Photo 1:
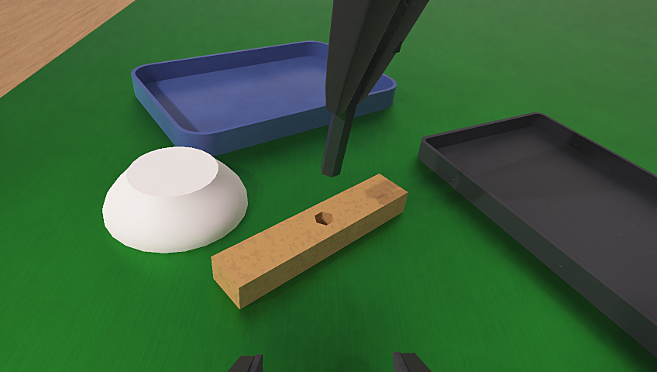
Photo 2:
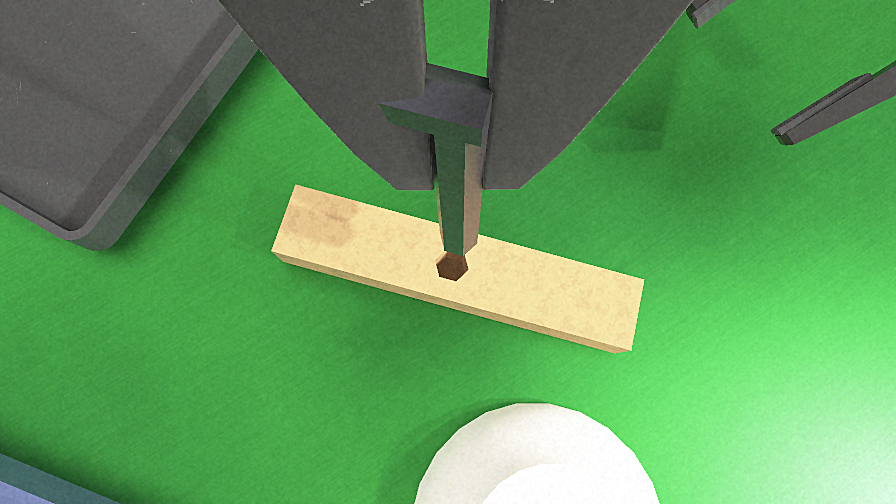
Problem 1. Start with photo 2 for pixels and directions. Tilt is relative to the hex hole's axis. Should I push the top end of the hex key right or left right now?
Right
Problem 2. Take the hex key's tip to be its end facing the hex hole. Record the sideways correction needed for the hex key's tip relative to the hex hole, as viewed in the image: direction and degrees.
Left, 4°
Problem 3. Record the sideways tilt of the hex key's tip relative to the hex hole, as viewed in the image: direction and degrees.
Right, 4°
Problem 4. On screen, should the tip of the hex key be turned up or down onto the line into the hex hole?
up
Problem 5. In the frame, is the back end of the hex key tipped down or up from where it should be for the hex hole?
up
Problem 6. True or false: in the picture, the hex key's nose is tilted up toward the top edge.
False
